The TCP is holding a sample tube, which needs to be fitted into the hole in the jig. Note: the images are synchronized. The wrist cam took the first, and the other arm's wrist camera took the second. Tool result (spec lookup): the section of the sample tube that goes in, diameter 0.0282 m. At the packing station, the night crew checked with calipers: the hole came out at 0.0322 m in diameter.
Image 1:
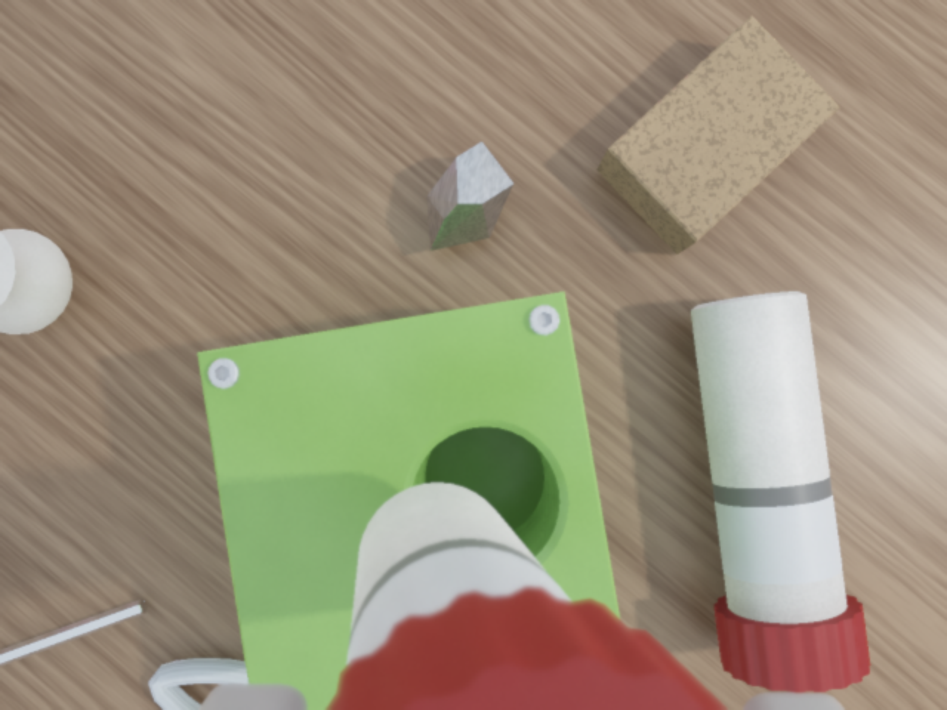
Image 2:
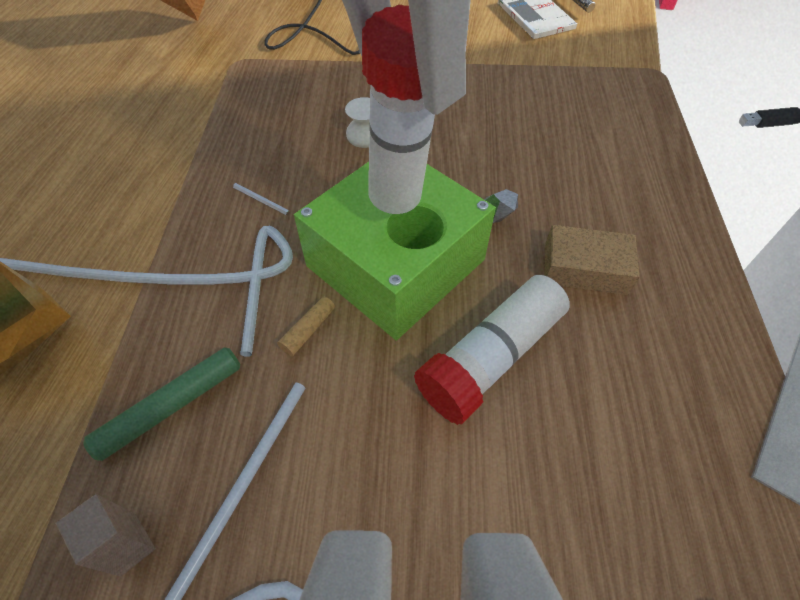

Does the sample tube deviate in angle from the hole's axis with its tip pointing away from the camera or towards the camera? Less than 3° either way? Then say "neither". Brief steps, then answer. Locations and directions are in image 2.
If it were straight, the sample tube would be seen about 45° from end-on
It's seen about 38° from end-on
Its rear end leans 45 - 38 = 7° towards the camera, so its tip points away from the camera
So: Away
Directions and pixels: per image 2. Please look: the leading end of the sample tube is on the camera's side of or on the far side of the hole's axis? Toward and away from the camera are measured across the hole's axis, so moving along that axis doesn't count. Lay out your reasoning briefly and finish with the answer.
Tip at (394, 193), hole at (415, 224)
Gap along the axis ≈ 21.0 mm
Pushed straight in, it lands at (395, 220)
Its miss has a component of 4.2 px away from the camera
Scale that way ≈ 1.34 px/mm
Offset = 4.2 / 1.34 = 3.1 mm
So: Far side
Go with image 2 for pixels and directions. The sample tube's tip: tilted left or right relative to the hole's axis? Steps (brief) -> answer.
Tip at (394, 193)
50 mm back along its center line: (401, 122)
If it were straight, that would be at (393, 112)
The difference has a component of 7.9 px right
At about 2.24 px/mm, that's 7.9 / 2.24 = 3.5 mm
Its rear end leans asin(3.5 / 50) = 4° that way, so its tip points left
So: Left
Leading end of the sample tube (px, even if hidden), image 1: (435, 558)
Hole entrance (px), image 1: (485, 502)
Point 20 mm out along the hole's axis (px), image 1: (485, 519)
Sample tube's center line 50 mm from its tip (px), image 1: (468, 665)
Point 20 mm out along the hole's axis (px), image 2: (416, 199)
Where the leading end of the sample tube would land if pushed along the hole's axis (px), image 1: (441, 534)
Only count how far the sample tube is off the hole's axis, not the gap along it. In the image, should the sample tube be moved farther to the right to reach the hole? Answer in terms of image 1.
Yes
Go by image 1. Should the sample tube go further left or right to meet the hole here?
right
